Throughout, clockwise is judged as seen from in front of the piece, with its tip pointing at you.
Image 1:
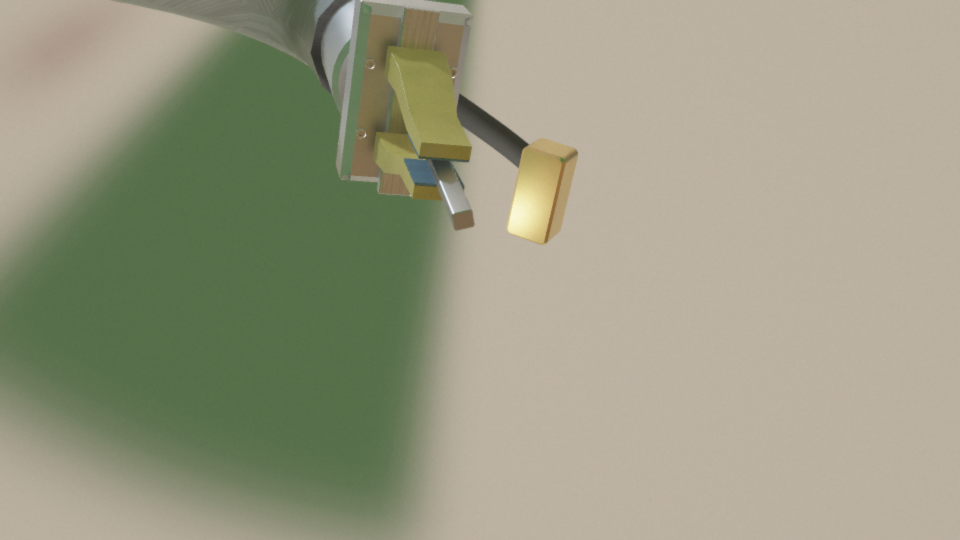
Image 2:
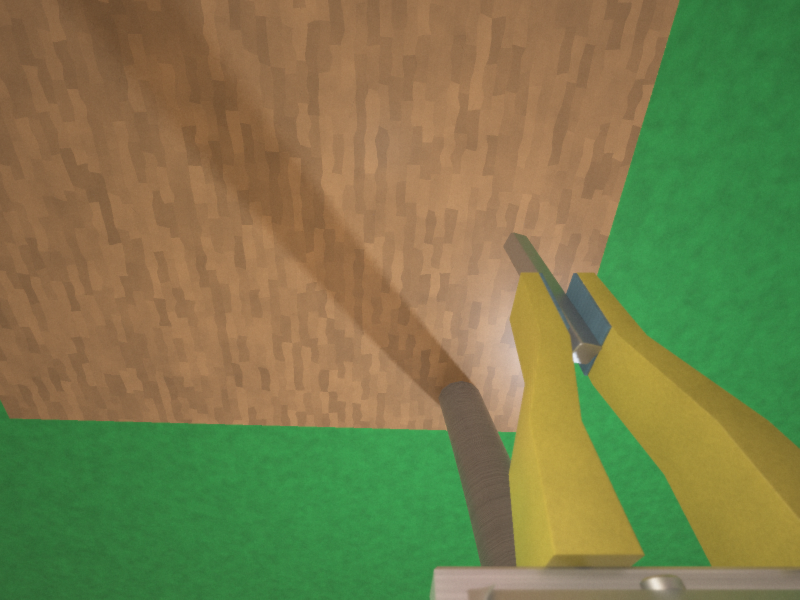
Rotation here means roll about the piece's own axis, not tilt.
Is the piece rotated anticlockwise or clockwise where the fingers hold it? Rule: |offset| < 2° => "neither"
anticlockwise

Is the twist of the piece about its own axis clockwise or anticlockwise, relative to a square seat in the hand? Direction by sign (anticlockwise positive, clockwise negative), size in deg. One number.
+19
